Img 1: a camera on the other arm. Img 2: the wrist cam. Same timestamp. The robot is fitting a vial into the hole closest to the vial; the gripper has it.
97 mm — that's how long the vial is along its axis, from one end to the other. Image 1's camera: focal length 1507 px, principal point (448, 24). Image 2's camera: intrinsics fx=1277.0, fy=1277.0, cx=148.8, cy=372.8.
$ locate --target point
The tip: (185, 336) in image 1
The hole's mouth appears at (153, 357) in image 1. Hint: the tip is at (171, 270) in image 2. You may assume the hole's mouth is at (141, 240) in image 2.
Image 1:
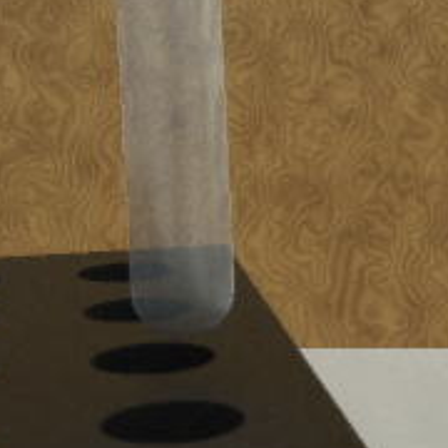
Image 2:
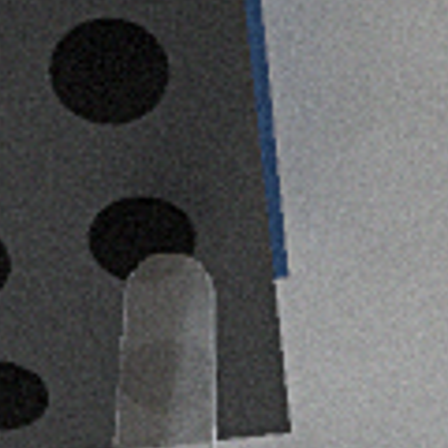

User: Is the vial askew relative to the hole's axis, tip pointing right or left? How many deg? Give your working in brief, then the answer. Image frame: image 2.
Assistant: Tip at (171, 270)
30 mm back along its center line: (165, 418)
If it were straight, that would be at (173, 415)
The difference has a component of 8.0 px left
At about 7.82 px/mm, that's 8.0 / 7.82 = 1.0 mm
Its back end leans asin(1.0 / 30) = 2° that way, so its tip points right
So: Right, 2°
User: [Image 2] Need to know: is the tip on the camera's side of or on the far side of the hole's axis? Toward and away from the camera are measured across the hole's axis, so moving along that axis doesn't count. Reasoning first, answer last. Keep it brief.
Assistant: Image 2: tip at (171, 270), hole at (141, 240)
Image 1: tip at (185, 336), hole at (153, 357)
Let g be the gap along the axis, d the offset away from image 2's camera, and s the offset to the right in image 2
s ≈ 4.2 mm
In image 2 it looks 4.2 mm out along the axis: 0.6 g + 0.8 d - 0.01 s = 4.2
In image 1 it looks 2.4 mm out along the axis: 0.97 g - 0.25 d - 0.02 s = 2.4
Solving: g = 3.3 mm, d = 2.8 mm
So: Far side
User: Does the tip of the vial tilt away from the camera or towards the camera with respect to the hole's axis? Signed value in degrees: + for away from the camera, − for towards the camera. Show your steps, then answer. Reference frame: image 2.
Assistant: Tip at (171, 270)
30 mm back along its center line: (165, 418)
If it were straight, that would be at (173, 415)
The difference has a component of 2.9 px away from the camera
At about 5.56 px/mm, that's 2.9 / 5.56 = 0.5 mm
Its back end leans asin(0.5 / 30) = 1° that way, so its tip points towards the camera
So: -1
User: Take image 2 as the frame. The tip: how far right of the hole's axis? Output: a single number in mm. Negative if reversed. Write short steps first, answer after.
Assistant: Tip at (171, 270), hole at (141, 240)
Gap along the axis ≈ 3.3 mm
Pushed straight in, it lands at (170, 256)
Its miss has a component of 28.7 px right
Scale that way ≈ 6.85 px/mm
Offset = 28.7 / 6.85 = 4.2 mm
So: 4.2
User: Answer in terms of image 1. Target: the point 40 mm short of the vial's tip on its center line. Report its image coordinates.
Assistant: (169, 19)
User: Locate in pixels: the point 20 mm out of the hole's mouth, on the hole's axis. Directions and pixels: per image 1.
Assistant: (151, 201)
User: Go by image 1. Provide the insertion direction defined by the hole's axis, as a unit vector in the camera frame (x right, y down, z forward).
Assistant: [0.01, 1.00, 0.04]
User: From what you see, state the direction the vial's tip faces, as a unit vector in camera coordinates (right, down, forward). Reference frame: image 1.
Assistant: [0.04, 1.00, 0.07]
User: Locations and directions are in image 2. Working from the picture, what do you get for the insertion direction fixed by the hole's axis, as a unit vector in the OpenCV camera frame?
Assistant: [0.00, -0.68, 0.73]
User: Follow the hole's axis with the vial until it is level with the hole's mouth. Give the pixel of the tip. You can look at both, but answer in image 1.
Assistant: (185, 362)
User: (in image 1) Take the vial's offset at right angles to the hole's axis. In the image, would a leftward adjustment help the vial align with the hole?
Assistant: Yes
